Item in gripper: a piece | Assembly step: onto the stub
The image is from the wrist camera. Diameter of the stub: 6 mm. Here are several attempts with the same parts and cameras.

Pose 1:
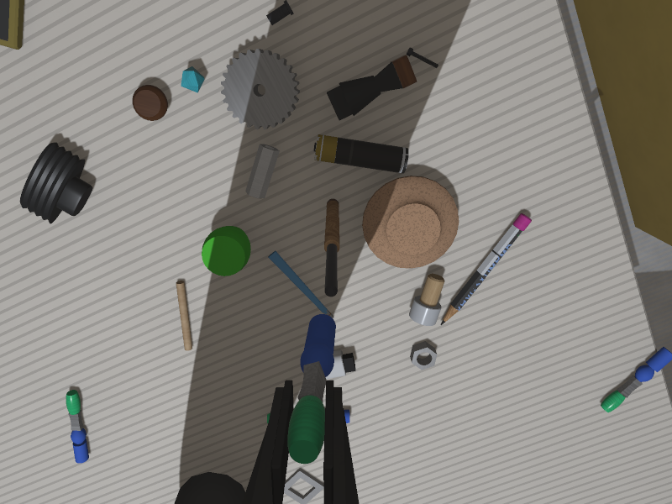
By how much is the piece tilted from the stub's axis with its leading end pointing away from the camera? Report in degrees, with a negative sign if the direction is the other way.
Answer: 1
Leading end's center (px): (322, 325)
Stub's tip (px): (331, 292)
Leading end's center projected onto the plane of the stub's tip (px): (323, 299)

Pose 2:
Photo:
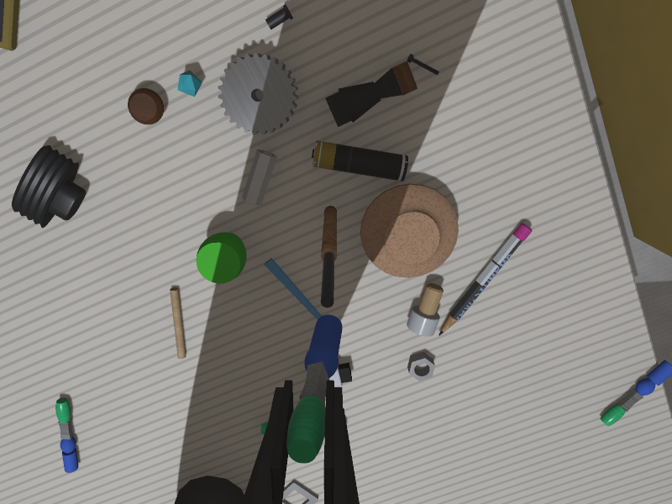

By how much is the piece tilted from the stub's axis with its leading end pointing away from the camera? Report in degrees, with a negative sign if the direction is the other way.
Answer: 0
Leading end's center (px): (329, 326)
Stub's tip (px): (327, 302)
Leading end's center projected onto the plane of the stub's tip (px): (329, 308)

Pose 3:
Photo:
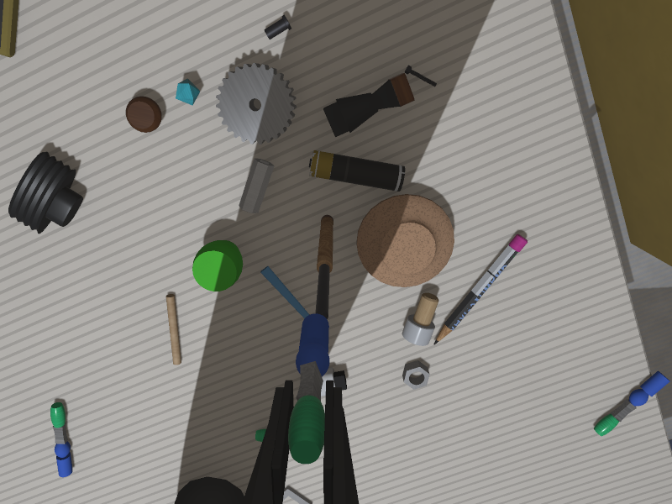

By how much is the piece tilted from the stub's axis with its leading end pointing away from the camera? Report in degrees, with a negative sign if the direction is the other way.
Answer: 0
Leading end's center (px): (315, 325)
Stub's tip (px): (321, 317)
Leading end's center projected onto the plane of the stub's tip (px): (316, 308)

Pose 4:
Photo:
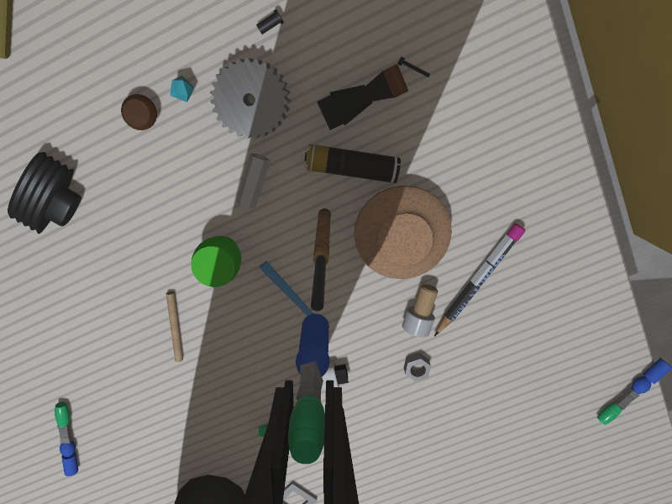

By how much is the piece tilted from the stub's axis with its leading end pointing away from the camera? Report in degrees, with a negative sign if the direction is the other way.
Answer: 0
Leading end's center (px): (315, 325)
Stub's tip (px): (317, 306)
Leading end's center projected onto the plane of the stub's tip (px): (317, 306)
